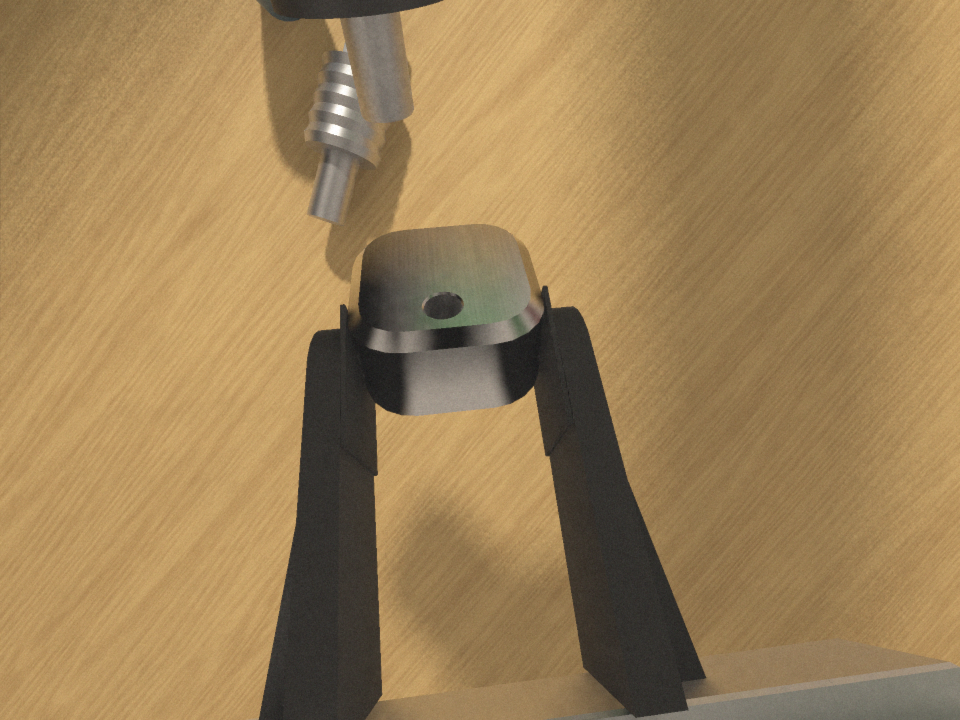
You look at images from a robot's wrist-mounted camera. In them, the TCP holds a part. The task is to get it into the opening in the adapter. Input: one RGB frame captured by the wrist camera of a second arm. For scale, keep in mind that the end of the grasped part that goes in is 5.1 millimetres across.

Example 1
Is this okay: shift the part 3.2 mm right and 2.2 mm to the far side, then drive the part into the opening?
Yes. It's already straight, so go ahead.
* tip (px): (388, 113)
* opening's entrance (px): (442, 305)
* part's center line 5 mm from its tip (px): (377, 53)
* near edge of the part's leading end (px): (388, 123)
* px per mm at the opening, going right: 7.2
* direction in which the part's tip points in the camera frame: [0.06, 0.70, 0.71]
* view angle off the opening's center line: 50 degrees
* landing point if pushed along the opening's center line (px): (420, 318)
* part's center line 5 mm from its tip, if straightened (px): (378, 54)
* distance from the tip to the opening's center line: 3.9 mm
